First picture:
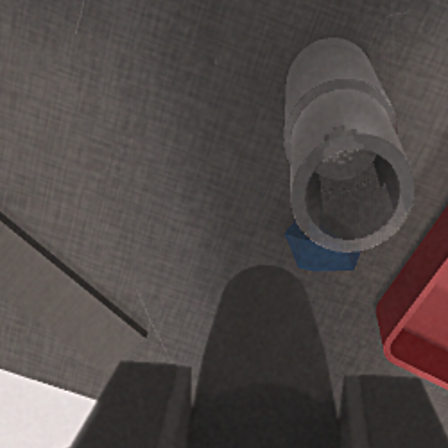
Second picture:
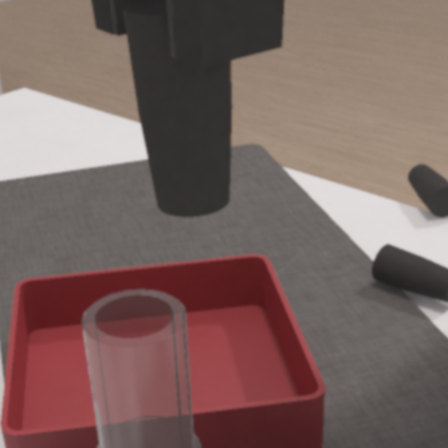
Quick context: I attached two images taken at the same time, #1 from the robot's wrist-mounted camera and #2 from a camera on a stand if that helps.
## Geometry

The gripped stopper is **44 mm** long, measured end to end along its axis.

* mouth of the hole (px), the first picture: [352, 196]
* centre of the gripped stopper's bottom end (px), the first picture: [264, 305]
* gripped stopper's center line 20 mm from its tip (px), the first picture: [263, 359]
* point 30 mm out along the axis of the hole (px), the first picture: [362, 249]
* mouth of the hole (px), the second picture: [134, 315]
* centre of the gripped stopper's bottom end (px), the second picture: [193, 201]
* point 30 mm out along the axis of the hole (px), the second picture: [123, 213]
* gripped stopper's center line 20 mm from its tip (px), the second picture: [186, 117]
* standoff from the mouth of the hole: 37.1 mm
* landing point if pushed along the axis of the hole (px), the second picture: [200, 334]
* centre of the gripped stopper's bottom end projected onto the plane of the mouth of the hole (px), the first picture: [269, 231]
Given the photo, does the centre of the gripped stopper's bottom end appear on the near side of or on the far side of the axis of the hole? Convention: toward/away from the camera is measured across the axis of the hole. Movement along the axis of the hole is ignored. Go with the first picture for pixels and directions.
far side
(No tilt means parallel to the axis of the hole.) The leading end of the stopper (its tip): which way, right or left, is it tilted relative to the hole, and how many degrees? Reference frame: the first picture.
Left, 2°
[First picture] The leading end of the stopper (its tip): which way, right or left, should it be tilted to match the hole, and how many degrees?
Right, 2°
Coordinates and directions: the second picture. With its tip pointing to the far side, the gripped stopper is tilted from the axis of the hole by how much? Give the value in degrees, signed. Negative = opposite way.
-1
